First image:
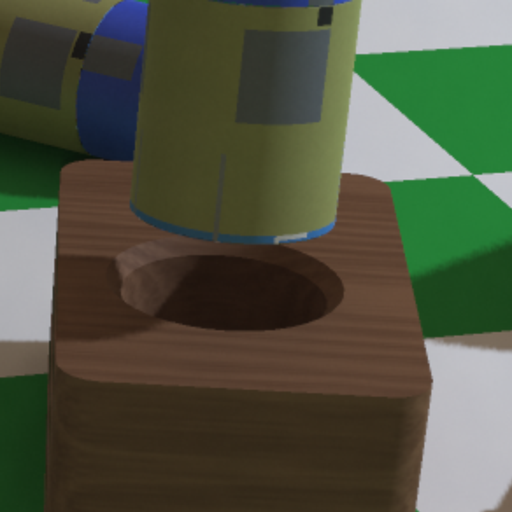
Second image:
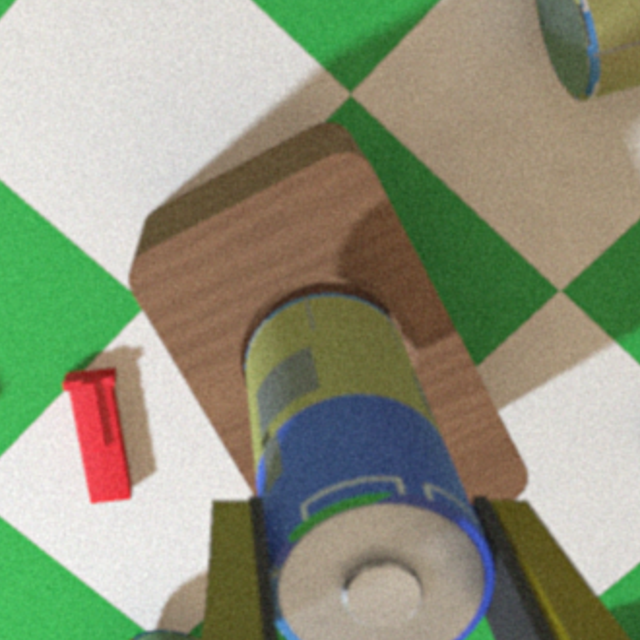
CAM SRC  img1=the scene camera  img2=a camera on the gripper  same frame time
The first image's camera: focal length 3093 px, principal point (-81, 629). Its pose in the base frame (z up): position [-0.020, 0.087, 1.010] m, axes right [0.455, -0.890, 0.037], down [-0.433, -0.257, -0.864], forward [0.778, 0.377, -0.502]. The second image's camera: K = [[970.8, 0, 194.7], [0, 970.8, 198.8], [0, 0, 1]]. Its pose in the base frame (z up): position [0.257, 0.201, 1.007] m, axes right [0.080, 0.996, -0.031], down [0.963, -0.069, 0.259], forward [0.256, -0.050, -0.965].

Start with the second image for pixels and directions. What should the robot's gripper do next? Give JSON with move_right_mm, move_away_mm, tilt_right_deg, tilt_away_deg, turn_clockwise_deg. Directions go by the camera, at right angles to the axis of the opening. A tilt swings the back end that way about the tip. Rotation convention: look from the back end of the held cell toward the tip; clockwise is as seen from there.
{"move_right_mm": 0.8, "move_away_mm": 4.1, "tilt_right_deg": 0, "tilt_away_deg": -6, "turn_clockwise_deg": 0}
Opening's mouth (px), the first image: (224, 281)
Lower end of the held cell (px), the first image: (231, 215)
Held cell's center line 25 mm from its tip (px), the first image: (252, 20)
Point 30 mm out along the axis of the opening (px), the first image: (245, 60)
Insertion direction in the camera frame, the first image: [-0.04, 0.86, 0.50]
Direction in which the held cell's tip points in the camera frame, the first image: [-0.06, 0.91, 0.41]
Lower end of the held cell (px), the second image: (325, 364)
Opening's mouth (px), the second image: (328, 358)
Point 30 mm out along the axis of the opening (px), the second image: (350, 445)
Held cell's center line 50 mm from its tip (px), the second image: (381, 588)
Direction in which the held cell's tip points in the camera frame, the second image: [0.00, -0.35, 0.94]
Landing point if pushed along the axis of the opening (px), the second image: (319, 338)
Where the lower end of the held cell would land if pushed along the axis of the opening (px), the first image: (224, 294)
